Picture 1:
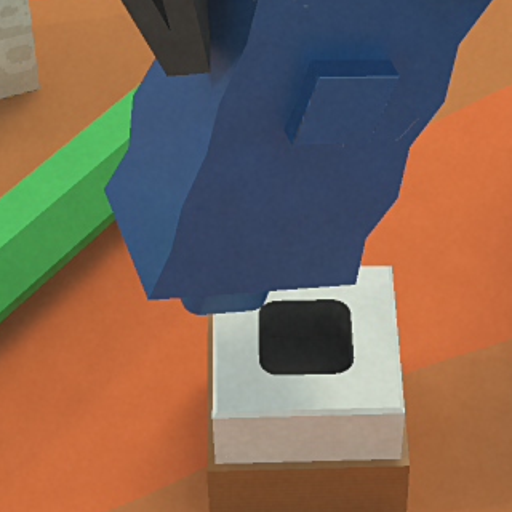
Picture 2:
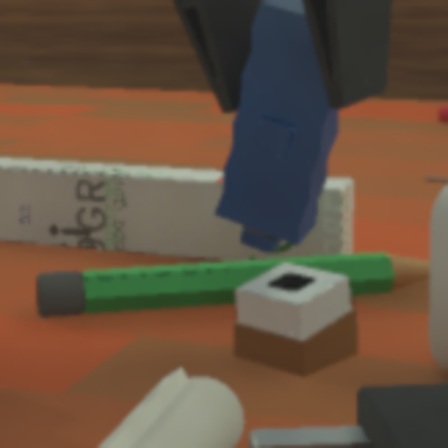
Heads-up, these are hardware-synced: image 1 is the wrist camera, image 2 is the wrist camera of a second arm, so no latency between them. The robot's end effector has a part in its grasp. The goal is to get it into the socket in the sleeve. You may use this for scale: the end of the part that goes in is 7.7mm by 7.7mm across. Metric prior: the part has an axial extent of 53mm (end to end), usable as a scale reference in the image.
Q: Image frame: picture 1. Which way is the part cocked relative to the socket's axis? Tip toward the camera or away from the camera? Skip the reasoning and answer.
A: toward

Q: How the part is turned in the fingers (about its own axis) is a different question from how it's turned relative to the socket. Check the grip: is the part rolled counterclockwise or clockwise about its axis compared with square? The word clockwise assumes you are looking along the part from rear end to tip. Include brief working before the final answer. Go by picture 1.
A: Across its tip, its midline runs from (172, 284) to (252, 278)
Square in the fingers, that would run from (169, 272) to (255, 290)
So it's rolled about 20° counterclockwise
Answer: counterclockwise

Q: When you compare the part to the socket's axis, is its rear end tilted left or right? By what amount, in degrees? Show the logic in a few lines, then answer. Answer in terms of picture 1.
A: Tip at (212, 281)
30 mm back along its center line: (320, 11)
If it were straight, that would be at (197, 20)
The difference has a component of 123.0 px right
At about 13.57 px/mm, that's 123.0 / 13.57 = 9.1 mm
Its rear end leans asin(9.1 / 30) = 18° that way, so its tip points left
Answer: right, 18°

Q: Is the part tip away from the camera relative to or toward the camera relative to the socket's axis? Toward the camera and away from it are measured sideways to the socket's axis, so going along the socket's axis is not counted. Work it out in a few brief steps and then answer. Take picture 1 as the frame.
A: Picture 1: tip at (212, 281), socket at (305, 336)
Picture 2: tip at (260, 242), socket at (291, 282)
Let g be the gap along the axis, d the offset away from picture 1's camera, and s the offset to the right in picture 1
s ≈ -8.1 mm
In picture 1 it looks 4.7 mm out along the axis: 0.61 g + 0.79 d + 0.04 s = 4.7
In picture 2 it looks 8.8 mm out along the axis: 0.92 g + 0.29 d - 0.24 s = 8.8
Solving: g = 7.2 mm, d = 0.8 mm
Answer: away

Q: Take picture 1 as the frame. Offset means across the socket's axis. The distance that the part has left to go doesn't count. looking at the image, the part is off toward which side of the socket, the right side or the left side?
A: the left side

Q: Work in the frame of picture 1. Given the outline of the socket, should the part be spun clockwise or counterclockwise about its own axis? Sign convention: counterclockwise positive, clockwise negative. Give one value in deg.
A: -19

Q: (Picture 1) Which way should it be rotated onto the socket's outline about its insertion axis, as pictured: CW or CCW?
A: CW

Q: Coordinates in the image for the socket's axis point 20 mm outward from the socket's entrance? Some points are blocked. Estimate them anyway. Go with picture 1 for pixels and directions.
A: (307, 186)

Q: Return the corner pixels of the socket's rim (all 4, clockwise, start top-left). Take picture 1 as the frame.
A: (257, 300), (350, 298), (355, 373), (259, 375)

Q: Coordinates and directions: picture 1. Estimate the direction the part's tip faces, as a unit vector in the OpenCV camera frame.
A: [-0.31, 0.68, 0.67]

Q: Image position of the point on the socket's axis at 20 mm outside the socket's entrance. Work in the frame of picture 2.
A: (282, 190)

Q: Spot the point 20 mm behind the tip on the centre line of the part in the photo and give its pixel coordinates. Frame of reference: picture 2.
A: (279, 157)

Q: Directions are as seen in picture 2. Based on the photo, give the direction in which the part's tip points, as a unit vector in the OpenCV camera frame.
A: [-0.16, 0.93, 0.33]

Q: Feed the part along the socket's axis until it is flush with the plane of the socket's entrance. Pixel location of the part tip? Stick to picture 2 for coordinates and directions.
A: (263, 273)

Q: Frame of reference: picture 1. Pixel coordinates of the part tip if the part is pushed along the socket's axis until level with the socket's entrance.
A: (215, 331)
